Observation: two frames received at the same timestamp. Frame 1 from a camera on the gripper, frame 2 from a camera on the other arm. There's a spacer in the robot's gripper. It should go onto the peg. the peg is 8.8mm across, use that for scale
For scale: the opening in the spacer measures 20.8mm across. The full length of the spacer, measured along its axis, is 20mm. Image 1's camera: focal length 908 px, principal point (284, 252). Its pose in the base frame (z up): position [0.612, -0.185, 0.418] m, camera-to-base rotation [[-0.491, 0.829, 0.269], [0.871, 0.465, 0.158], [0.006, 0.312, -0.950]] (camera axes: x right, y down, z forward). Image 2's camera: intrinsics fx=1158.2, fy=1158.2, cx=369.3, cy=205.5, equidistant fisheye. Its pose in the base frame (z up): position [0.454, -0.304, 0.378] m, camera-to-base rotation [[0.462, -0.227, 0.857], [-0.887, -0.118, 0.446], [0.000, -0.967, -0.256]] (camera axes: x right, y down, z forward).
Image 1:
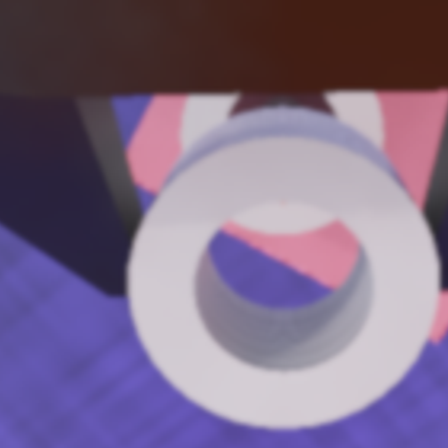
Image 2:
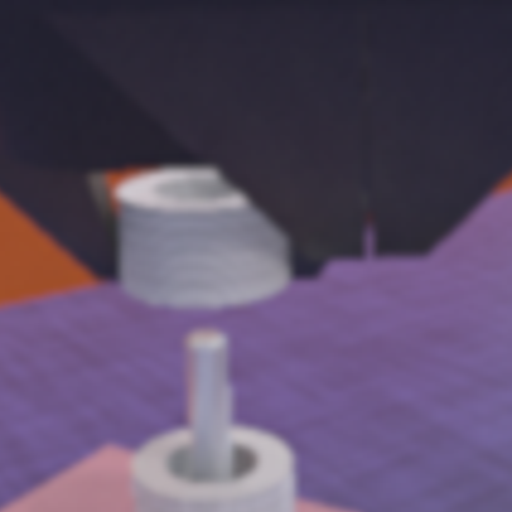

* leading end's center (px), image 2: (206, 279)
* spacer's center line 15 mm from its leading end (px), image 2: (203, 211)
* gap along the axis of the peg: 1.0 cm
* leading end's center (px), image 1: (283, 238)
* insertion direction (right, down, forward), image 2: [0.00, 0.97, 0.26]
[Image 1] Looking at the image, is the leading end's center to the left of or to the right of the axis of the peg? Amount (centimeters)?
0.0 cm
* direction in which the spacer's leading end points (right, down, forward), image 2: [0.00, 0.97, 0.26]
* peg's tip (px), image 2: (205, 335)
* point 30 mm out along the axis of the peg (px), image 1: (284, 238)
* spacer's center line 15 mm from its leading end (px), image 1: (283, 275)
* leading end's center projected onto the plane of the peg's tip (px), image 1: (283, 217)
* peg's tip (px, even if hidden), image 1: (283, 176)
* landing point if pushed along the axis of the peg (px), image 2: (208, 325)
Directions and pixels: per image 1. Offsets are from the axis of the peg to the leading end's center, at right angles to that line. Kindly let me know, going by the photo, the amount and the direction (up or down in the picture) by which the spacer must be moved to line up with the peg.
Up, 6 mm
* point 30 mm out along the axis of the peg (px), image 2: (199, 197)
